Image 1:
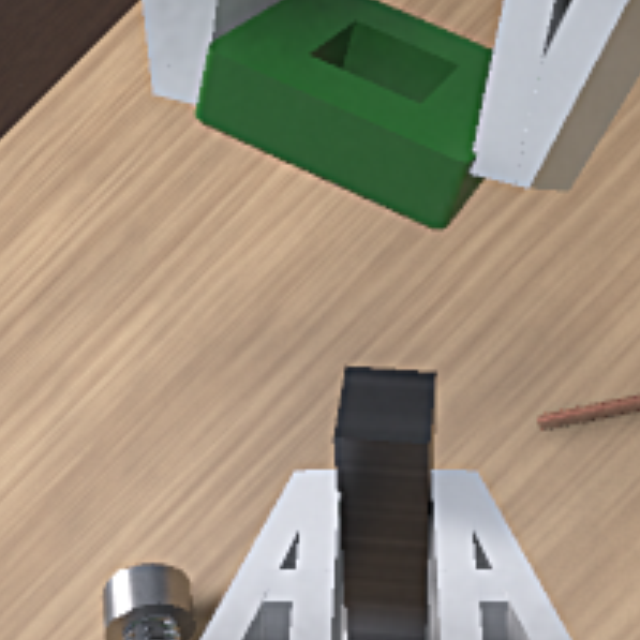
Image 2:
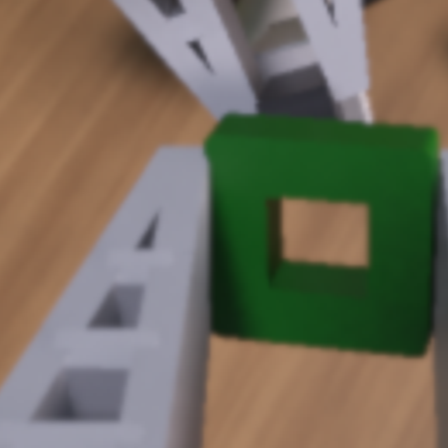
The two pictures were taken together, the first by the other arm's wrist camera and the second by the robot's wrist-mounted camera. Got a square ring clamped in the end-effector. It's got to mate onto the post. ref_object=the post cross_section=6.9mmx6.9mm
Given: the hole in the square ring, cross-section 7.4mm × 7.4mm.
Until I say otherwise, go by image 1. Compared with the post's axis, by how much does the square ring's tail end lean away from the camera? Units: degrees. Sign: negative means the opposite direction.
+8
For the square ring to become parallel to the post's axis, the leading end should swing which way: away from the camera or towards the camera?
away
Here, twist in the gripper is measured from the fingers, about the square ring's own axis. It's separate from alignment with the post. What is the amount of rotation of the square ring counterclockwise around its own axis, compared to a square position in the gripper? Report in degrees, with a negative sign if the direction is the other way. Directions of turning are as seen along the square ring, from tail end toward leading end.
+2
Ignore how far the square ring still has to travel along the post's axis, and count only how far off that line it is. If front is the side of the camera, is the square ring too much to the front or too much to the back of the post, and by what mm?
Too much to the back, 4.6 mm.
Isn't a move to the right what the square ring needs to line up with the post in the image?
Yes
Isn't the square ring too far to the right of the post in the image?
No
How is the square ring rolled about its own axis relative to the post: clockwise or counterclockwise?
clockwise
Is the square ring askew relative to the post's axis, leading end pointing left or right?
left
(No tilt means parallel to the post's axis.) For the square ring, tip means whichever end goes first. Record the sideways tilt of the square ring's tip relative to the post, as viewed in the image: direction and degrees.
Left, 16°
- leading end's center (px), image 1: (366, 128)
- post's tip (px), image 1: (386, 403)
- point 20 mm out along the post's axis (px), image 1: (382, 192)
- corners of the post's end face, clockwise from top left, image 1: (345, 365), (436, 371), (429, 444), (333, 437)
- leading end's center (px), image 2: (330, 219)
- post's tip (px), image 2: (301, 130)
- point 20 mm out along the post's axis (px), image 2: (295, 165)
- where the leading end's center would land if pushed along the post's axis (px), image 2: (330, 172)
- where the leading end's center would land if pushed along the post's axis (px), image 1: (372, 357)
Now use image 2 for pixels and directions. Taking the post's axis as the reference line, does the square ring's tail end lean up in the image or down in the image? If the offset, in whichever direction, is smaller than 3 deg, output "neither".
down
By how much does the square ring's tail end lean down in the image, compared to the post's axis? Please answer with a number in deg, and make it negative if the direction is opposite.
+14
